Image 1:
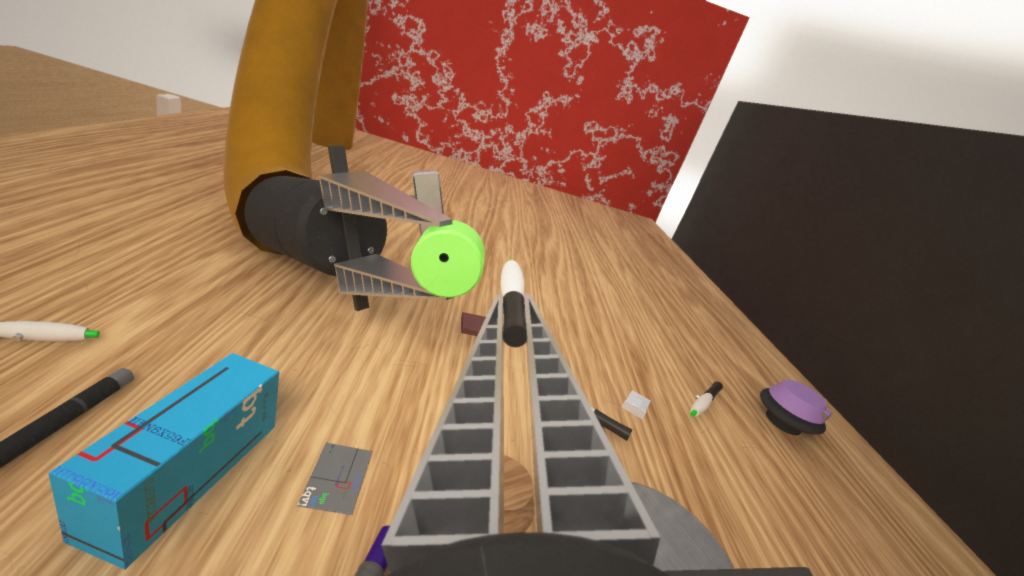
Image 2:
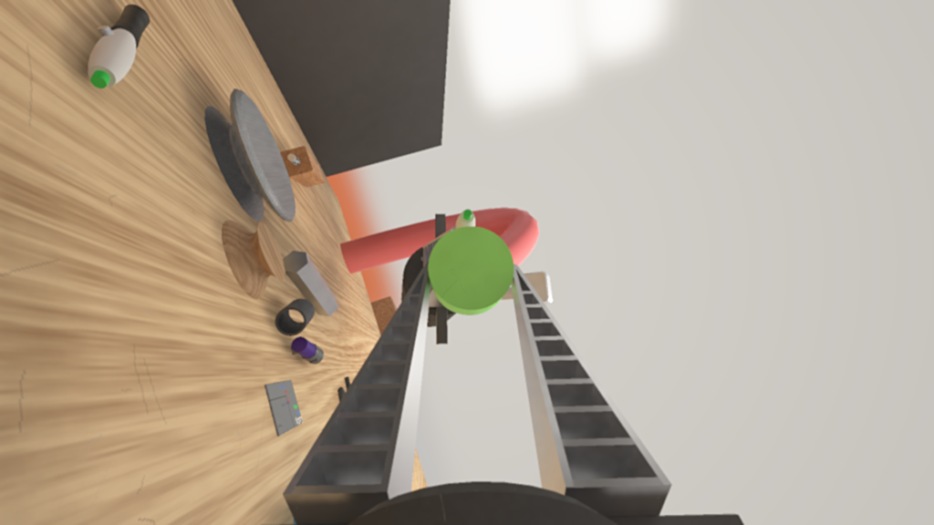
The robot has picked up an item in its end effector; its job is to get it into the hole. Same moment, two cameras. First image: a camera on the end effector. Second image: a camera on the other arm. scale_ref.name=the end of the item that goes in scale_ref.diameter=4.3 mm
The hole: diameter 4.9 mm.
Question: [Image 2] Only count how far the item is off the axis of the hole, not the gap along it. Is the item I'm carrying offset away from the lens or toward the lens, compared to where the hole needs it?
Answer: It's offset away from the lens.
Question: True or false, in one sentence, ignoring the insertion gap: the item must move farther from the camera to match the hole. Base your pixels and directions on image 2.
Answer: False, it must not move farther from the camera.
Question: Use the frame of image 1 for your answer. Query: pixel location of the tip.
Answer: (511, 263)
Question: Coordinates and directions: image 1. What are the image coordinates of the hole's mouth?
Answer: (443, 257)
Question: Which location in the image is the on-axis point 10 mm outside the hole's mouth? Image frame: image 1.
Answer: (441, 264)
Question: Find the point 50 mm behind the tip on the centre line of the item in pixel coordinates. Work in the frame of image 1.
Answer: (513, 306)
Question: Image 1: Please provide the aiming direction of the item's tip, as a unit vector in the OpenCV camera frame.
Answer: [-0.02, -0.42, 0.91]
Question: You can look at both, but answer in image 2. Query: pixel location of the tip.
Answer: (468, 212)
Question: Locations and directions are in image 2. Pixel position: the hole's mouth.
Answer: (478, 279)
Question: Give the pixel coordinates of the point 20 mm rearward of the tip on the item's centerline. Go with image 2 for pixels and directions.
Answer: (465, 225)
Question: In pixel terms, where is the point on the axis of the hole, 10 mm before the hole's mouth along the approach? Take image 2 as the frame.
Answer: (477, 282)
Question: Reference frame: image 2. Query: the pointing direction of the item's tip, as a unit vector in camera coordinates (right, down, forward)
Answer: [0.07, -0.23, -0.97]
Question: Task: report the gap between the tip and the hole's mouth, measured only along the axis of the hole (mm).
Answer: 0.2 mm
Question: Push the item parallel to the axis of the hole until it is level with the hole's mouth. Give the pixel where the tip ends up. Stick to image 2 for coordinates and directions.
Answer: (468, 212)
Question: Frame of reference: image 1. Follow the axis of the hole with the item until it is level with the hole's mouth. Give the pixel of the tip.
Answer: (511, 263)
